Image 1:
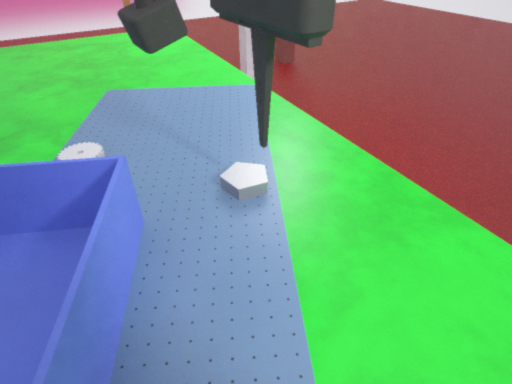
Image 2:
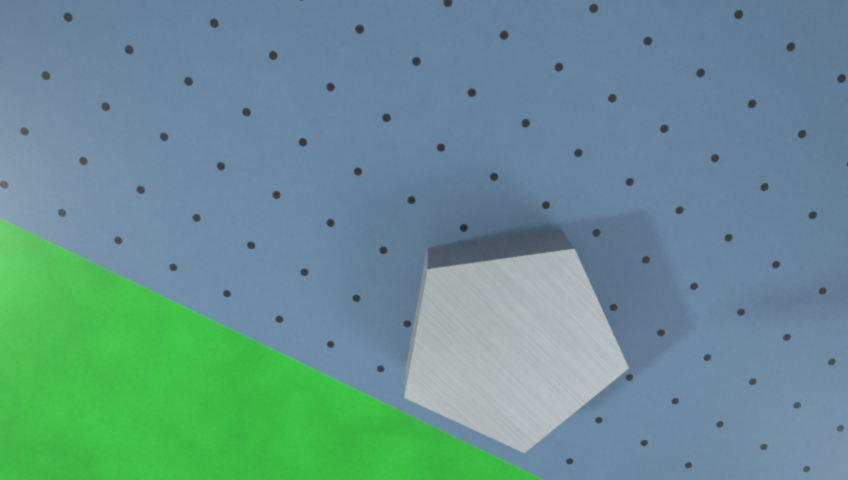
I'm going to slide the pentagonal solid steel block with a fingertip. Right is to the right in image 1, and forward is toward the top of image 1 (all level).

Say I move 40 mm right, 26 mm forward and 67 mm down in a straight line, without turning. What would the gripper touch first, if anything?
The table
